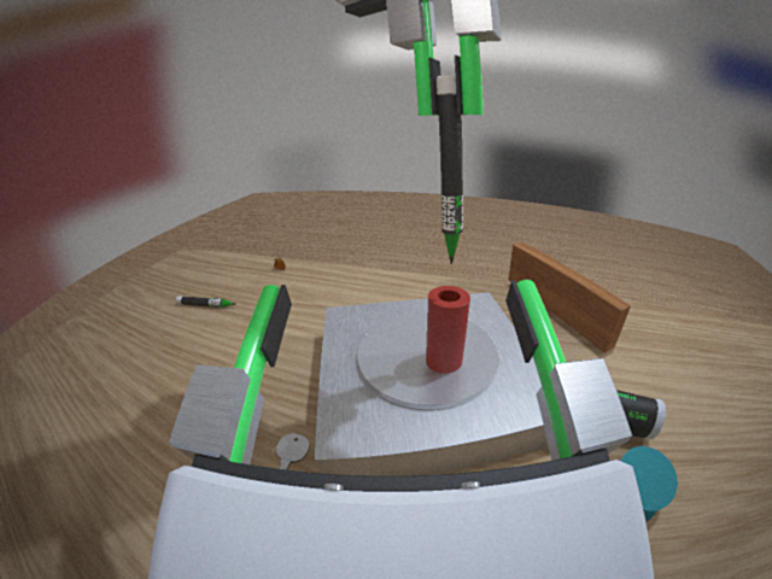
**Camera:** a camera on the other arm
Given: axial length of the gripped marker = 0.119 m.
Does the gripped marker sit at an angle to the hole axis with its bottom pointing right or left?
right

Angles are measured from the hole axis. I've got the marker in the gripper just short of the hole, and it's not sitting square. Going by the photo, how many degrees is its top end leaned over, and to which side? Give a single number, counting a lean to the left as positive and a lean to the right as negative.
1.6°

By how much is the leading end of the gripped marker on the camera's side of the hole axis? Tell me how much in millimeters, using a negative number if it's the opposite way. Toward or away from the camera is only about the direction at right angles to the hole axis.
-0.7
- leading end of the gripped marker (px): [451, 263]
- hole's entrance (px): [449, 295]
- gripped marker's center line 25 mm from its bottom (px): [451, 227]
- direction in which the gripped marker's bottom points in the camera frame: [0.07, 0.88, 0.48]
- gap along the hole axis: 24.5 mm
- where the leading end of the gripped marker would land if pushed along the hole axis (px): [449, 295]
